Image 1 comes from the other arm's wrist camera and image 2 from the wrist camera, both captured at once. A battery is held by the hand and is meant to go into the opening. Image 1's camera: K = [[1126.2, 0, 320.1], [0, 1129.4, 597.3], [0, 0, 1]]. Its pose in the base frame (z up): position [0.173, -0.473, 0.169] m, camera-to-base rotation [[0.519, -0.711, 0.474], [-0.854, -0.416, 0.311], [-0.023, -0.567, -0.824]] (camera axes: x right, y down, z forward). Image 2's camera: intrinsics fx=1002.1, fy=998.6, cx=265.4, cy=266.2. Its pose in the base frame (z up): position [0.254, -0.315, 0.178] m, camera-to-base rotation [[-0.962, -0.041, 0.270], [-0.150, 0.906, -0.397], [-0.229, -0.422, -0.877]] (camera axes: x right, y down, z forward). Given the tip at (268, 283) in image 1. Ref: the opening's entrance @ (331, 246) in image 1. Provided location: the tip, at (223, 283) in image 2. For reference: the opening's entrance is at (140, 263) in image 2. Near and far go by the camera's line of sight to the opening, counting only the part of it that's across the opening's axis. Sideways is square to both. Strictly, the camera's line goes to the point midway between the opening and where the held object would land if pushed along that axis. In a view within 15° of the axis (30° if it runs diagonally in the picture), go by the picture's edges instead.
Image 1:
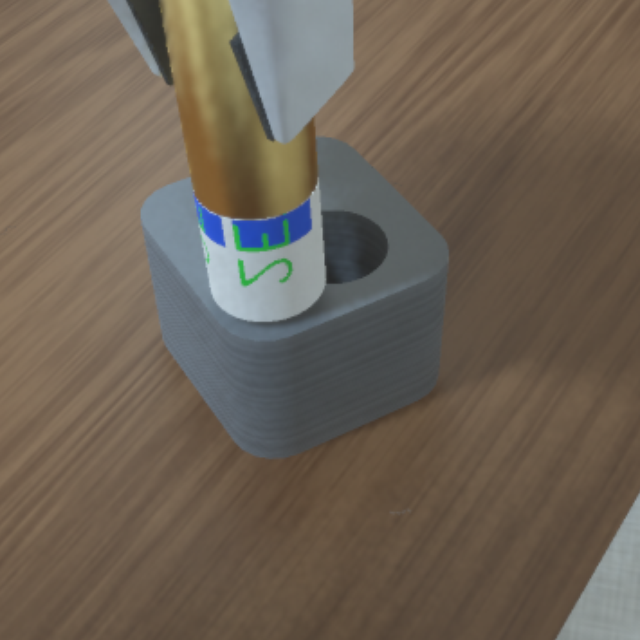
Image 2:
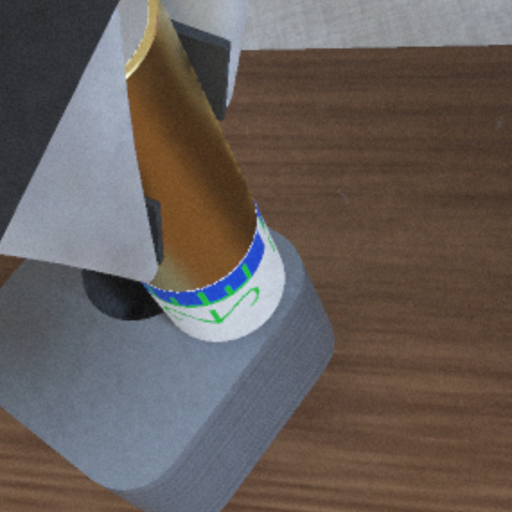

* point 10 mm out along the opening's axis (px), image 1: (330, 200)
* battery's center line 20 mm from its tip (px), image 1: (256, 189)
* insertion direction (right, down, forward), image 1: [0.02, 0.57, 0.82]
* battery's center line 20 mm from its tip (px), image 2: (190, 231)
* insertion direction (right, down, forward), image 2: [0.23, 0.42, 0.88]
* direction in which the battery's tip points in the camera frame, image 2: [0.20, 0.40, 0.89]
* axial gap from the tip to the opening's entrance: 1.5 mm
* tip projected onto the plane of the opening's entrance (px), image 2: (225, 286)
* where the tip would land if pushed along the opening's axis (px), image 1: (268, 289)
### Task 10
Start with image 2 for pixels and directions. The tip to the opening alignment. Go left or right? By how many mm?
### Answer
9.4 mm left
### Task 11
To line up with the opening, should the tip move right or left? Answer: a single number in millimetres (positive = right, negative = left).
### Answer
-9.4
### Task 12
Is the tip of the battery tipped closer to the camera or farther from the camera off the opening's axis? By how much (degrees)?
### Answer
2 degrees farther
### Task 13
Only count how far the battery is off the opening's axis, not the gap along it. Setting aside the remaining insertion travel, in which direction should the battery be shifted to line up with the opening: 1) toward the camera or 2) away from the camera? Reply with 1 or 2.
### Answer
2
